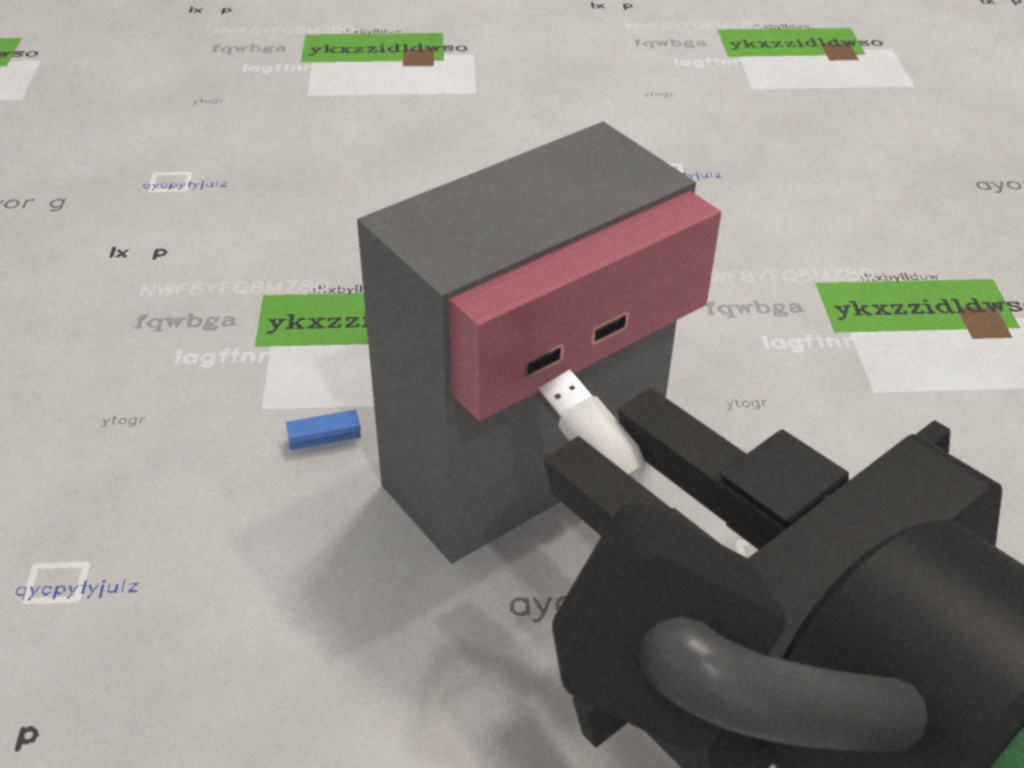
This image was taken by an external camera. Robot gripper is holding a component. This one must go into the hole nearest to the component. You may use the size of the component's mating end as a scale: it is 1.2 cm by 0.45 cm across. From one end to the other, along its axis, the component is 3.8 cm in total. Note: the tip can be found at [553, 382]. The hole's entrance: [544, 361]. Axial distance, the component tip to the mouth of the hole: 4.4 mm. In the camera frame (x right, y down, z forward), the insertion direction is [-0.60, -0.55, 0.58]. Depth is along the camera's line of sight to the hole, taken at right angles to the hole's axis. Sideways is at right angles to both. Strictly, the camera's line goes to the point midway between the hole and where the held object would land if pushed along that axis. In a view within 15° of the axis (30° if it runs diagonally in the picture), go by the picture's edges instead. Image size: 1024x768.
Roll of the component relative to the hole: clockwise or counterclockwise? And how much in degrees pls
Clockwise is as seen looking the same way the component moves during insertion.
8.5° counterclockwise
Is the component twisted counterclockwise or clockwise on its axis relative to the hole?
Counterclockwise
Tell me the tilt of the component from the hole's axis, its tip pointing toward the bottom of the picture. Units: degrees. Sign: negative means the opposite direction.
-8.1
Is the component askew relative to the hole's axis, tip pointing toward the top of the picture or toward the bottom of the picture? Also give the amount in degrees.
8.1° up
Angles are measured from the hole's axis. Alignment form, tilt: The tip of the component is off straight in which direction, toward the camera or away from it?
The tip is off straight by 10.9° toward the camera.
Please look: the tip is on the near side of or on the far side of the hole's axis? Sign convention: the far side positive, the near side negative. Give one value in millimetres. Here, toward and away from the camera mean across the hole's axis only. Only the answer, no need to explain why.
4.4
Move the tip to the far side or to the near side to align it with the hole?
Near side
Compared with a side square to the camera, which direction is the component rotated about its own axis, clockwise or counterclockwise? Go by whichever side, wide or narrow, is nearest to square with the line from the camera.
Clockwise
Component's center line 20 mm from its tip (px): [593, 430]
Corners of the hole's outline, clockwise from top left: [527, 363], [561, 346], [560, 359], [527, 375]
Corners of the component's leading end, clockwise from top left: [537, 388], [569, 368], [568, 376], [536, 395]
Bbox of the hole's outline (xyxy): [527, 346, 561, 375]
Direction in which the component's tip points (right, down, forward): [-0.57, -0.71, 0.41]
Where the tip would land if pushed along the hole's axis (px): [544, 374]
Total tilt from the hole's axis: 13.6°
